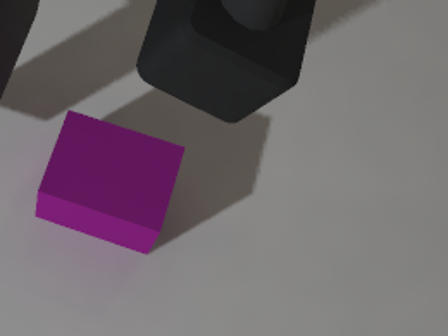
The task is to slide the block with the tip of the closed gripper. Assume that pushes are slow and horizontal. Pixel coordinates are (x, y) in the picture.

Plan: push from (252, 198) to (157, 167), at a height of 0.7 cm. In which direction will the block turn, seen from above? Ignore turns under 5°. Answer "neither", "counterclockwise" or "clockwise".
counterclockwise

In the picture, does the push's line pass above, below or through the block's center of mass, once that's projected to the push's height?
Above it
